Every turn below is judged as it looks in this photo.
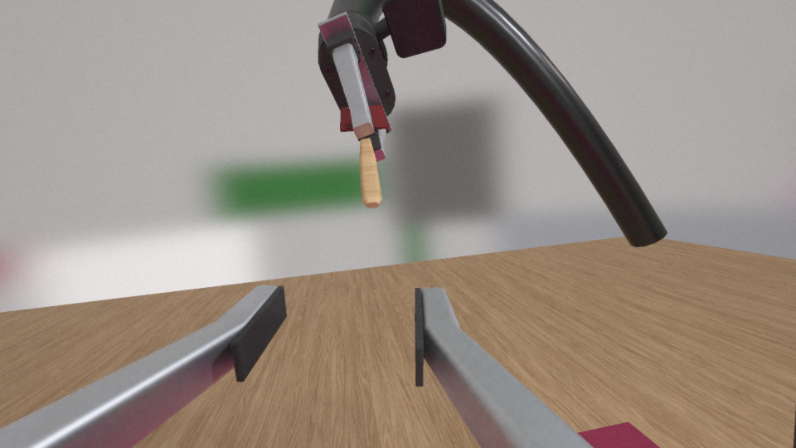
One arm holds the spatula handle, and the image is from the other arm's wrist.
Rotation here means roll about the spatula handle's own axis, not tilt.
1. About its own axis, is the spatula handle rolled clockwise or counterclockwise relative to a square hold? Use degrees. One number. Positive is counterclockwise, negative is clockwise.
-18

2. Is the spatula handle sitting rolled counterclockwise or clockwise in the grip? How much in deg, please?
clockwise, 18°
